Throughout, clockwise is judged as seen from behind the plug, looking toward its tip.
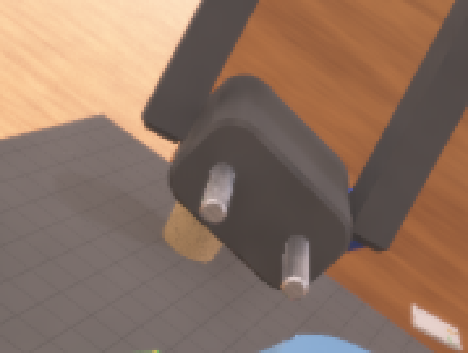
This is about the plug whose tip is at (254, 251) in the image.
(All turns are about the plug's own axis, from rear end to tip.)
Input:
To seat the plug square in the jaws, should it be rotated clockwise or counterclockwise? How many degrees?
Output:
Clockwise, 16°
